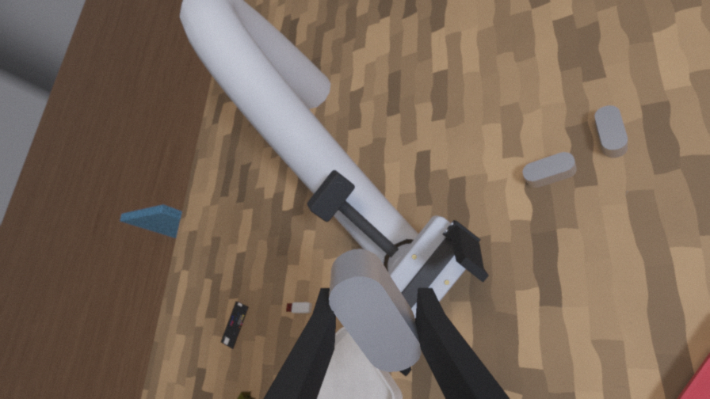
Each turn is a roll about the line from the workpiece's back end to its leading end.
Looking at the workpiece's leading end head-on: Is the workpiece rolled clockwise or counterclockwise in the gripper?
Clockwise
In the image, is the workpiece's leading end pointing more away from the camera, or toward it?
Away
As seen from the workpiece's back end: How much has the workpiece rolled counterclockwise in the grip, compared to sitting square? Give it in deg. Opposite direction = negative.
29
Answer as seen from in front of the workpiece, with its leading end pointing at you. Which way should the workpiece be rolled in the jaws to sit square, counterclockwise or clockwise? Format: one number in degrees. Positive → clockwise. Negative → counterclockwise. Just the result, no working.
-29
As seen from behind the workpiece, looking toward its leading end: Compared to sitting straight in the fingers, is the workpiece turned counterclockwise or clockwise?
Counterclockwise
